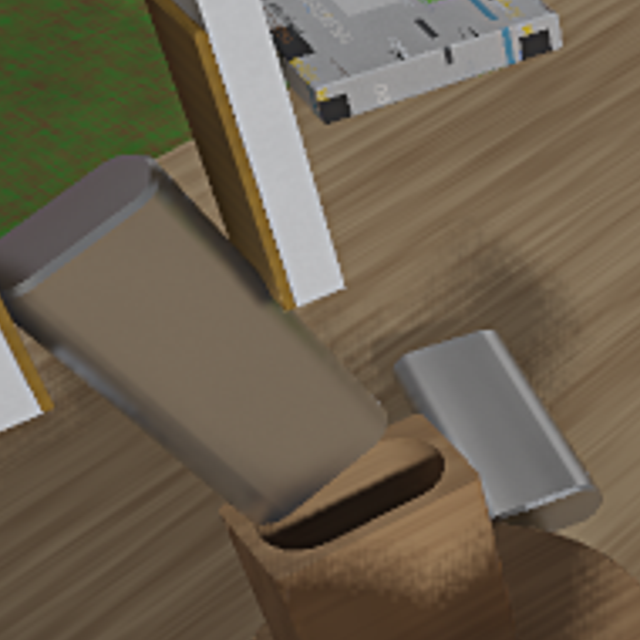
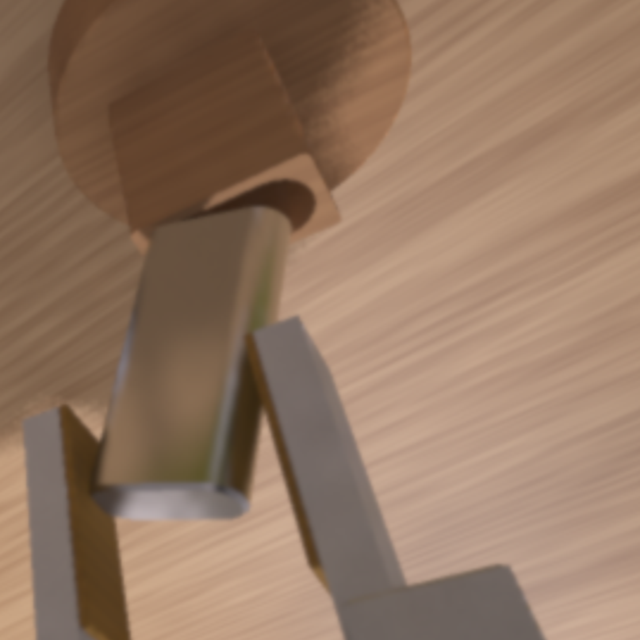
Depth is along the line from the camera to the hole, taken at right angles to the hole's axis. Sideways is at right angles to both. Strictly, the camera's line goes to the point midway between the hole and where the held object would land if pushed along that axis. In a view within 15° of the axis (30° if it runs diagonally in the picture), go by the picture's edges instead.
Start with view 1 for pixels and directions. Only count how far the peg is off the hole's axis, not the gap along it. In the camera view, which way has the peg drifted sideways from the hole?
To the left
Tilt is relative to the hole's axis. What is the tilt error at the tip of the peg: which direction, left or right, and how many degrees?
Right, 19°
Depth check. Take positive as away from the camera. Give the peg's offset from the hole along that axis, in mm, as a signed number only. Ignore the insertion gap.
+3.3
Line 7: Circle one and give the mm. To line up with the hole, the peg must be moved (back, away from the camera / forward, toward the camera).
Forward, toward the camera, 3.3 mm
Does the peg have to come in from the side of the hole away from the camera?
Yes
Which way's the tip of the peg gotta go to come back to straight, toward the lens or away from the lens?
Toward
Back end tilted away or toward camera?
toward
